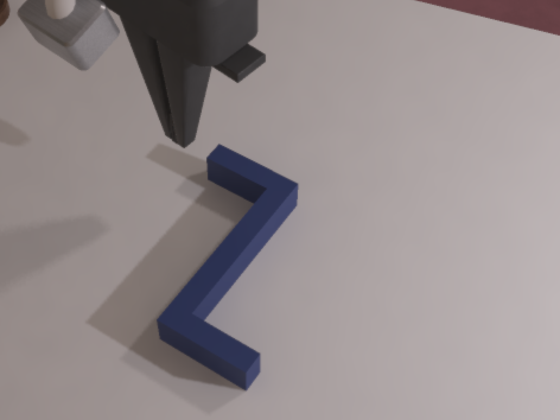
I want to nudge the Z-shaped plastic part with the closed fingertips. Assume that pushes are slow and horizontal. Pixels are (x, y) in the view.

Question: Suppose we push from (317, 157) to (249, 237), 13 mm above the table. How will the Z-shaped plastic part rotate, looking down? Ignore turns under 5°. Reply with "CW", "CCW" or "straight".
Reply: straight
